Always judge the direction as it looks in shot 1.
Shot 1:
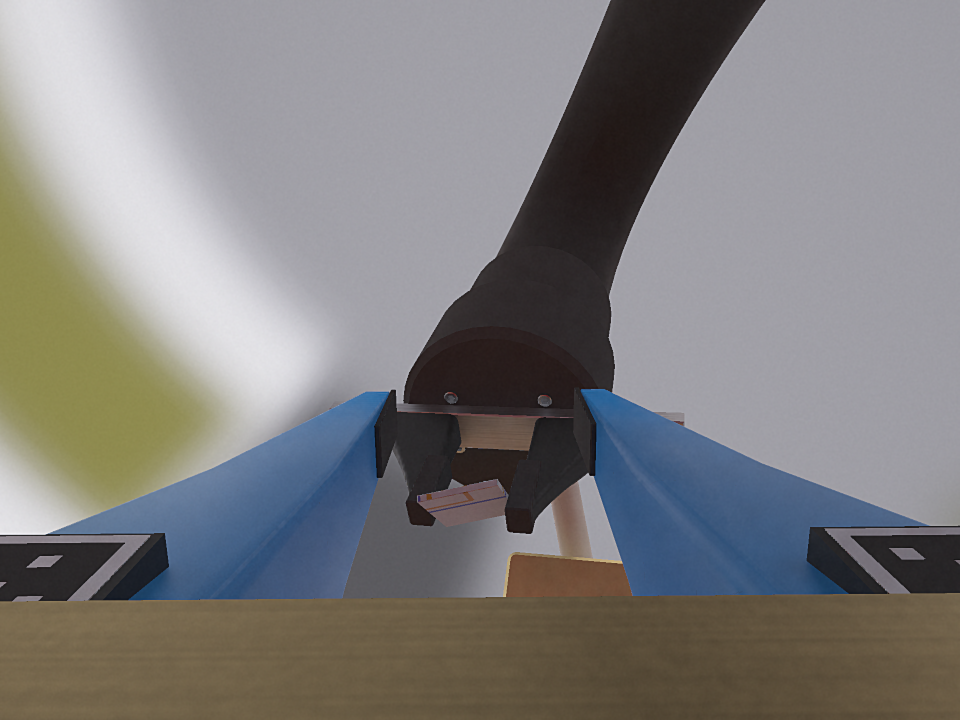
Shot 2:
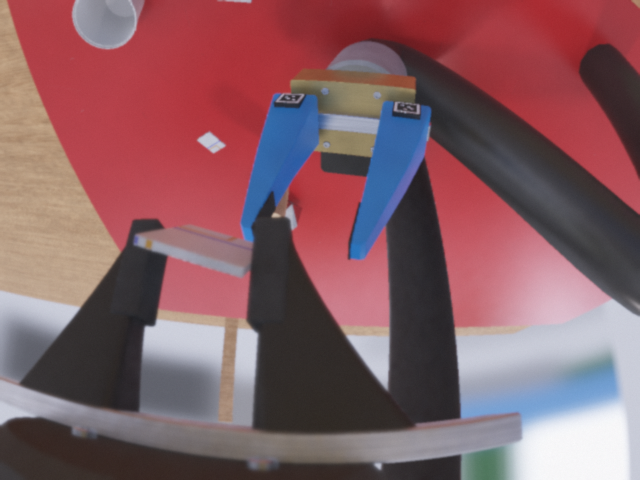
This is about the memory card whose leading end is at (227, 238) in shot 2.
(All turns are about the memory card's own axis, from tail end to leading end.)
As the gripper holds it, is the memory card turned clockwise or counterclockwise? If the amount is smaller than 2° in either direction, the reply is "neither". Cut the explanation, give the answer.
counterclockwise

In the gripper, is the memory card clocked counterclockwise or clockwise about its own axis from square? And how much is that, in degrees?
counterclockwise, 15.5°
